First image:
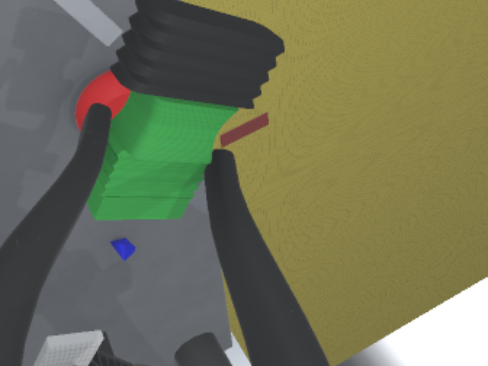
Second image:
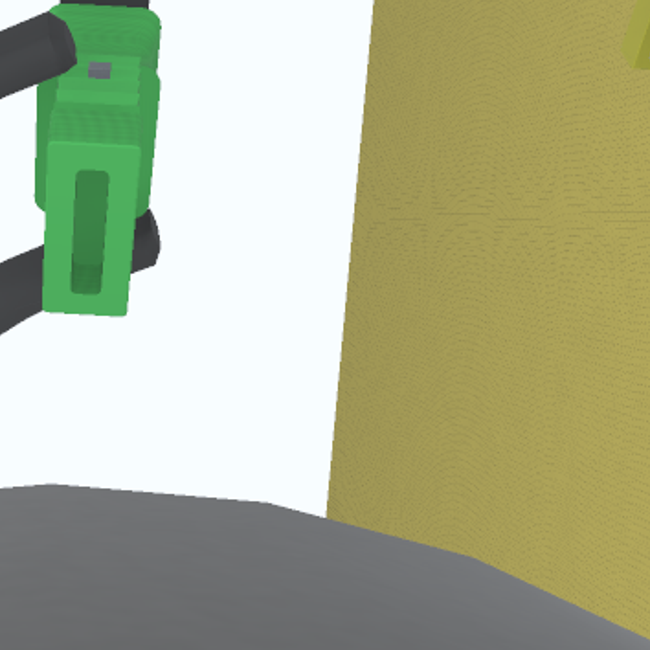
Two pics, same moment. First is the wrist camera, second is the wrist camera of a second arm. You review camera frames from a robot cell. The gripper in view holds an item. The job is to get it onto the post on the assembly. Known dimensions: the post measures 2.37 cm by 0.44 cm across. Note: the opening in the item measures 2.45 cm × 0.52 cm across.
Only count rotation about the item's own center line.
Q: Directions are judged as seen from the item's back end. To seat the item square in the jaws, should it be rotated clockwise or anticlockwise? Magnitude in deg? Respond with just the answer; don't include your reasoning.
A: clockwise, 25 degrees
